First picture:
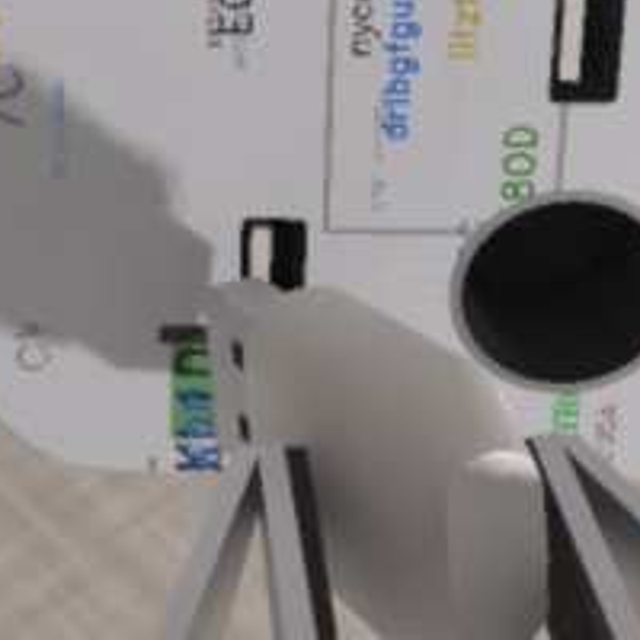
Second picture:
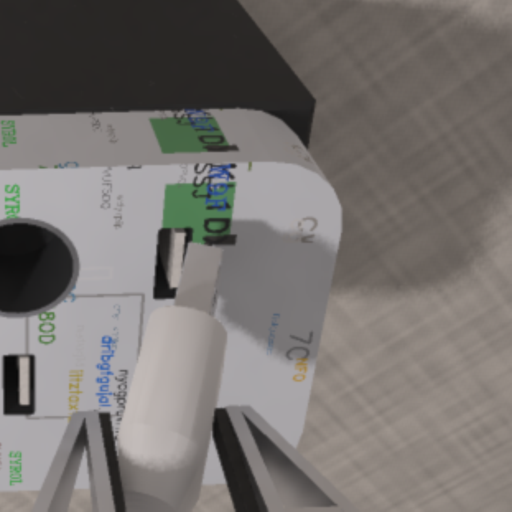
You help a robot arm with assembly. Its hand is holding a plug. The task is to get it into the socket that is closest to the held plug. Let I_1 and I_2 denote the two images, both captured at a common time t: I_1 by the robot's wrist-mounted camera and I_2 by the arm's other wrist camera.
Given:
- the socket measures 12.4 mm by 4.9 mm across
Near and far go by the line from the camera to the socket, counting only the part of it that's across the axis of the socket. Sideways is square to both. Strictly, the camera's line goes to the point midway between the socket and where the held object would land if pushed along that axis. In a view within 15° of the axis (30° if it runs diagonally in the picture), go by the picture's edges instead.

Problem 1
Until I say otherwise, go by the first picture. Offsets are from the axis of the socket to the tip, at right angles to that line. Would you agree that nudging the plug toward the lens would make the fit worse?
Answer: No

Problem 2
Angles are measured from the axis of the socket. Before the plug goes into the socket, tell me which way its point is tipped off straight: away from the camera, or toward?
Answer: Away

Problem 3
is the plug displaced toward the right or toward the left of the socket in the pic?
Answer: toward the left

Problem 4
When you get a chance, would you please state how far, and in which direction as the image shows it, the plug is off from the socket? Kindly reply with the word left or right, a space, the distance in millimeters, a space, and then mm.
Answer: left 3.1 mm

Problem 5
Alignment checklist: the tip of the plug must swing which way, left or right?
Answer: right

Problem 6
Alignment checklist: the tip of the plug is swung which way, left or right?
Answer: left

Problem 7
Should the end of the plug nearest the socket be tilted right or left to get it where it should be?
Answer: right
